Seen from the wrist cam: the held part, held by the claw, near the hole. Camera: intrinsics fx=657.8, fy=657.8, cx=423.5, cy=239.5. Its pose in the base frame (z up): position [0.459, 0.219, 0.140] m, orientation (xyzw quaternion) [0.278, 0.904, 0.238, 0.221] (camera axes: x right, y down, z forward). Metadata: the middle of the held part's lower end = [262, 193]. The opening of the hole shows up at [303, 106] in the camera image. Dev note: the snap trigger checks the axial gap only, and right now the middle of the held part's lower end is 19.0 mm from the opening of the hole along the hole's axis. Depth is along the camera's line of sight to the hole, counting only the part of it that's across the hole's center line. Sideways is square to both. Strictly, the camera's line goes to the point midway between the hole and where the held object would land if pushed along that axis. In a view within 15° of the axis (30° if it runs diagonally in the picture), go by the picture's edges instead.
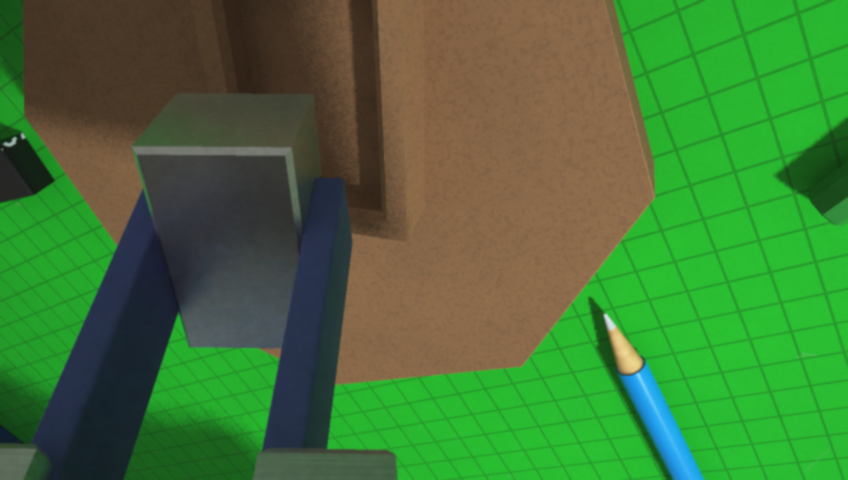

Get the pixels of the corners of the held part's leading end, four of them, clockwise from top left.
[184, 96], [309, 96], [329, 274], [223, 273]

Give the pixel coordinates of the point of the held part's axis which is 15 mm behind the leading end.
[242, 240]

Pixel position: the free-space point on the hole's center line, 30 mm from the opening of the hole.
[225, 180]

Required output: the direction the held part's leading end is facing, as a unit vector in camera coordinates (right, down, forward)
[0.02, -0.57, 0.82]

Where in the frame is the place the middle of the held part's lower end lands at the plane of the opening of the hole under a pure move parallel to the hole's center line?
[305, 146]

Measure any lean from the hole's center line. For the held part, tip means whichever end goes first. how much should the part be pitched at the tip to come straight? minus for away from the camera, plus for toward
+10°

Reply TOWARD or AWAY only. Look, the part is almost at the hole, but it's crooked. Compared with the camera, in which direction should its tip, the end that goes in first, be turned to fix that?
TOWARD

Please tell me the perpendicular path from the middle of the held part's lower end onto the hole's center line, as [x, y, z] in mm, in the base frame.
[-5.8, -6.5, 0.0]

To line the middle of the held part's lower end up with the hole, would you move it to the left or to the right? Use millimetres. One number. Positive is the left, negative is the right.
6

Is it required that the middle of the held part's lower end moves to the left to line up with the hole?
yes

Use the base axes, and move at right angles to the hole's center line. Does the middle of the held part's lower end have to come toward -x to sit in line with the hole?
yes

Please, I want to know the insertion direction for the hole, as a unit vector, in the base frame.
[0.00, 0.00, -1.00]

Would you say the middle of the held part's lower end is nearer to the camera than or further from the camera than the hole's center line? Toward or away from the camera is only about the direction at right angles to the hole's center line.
further

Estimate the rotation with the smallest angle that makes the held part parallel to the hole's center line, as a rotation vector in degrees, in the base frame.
[9, 11, 0]

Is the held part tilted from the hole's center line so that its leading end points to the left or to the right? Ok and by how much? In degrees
10 degrees left
